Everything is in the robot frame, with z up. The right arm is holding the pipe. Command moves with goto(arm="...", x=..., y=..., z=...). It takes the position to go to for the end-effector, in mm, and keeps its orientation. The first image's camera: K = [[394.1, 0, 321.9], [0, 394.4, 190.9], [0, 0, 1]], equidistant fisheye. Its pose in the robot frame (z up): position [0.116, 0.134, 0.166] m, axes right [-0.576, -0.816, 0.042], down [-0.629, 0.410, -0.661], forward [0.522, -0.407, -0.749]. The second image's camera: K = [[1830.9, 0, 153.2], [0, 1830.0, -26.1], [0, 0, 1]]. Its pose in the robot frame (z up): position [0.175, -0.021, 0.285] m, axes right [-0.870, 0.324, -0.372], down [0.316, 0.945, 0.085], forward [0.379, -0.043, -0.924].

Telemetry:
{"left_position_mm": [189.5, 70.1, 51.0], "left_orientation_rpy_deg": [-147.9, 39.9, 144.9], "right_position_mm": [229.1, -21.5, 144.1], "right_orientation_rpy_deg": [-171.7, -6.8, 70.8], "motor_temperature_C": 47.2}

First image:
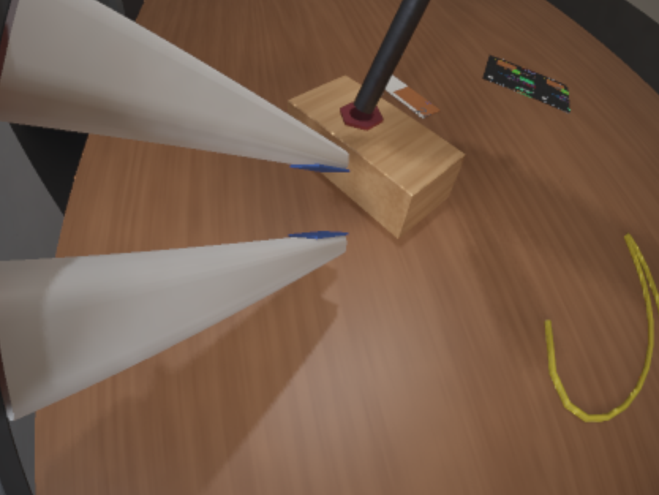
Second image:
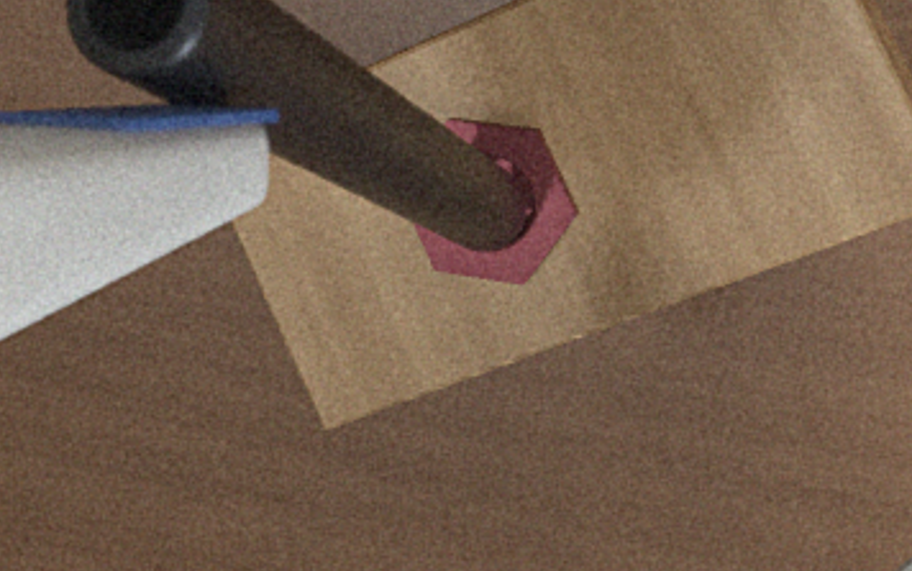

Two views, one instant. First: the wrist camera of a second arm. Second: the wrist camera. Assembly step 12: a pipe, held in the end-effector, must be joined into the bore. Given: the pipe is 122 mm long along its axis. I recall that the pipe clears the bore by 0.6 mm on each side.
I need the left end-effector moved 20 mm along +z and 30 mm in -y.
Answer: goto(arm="left", x=189.5, y=40.1, z=71.0)
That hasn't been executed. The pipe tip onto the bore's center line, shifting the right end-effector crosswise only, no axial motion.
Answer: goto(arm="right", x=229.8, y=-21.5, z=144.1)
